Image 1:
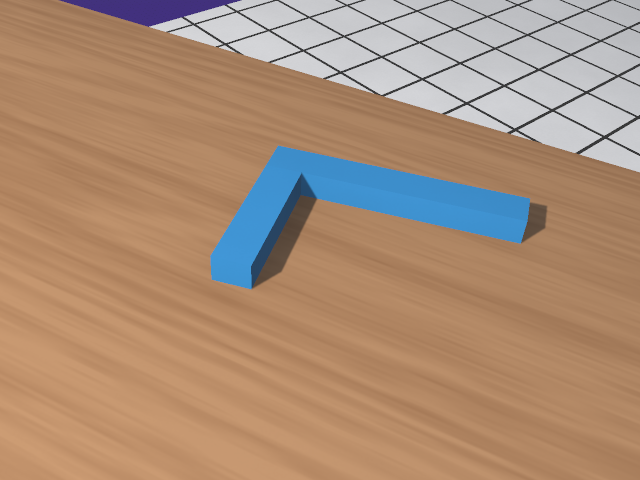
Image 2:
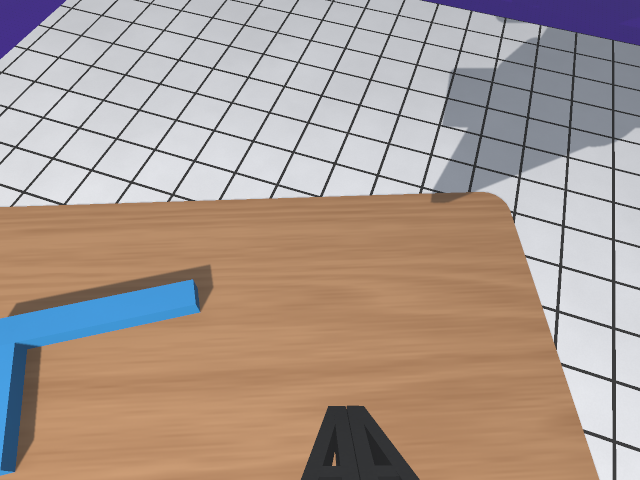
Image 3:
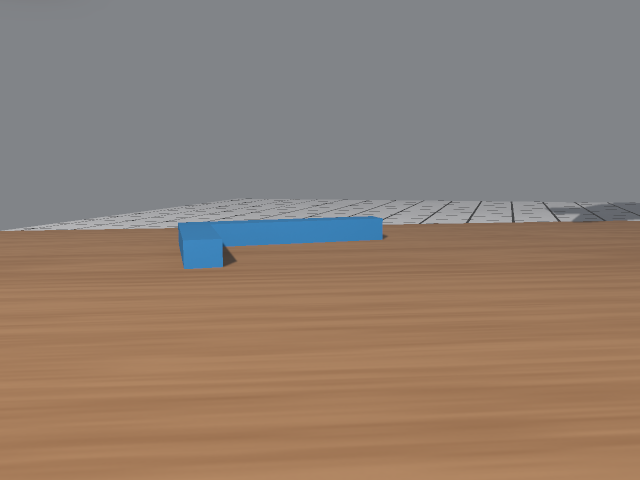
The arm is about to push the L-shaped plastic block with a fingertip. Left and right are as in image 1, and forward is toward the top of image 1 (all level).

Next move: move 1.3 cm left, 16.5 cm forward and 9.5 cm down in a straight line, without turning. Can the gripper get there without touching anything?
Yes.
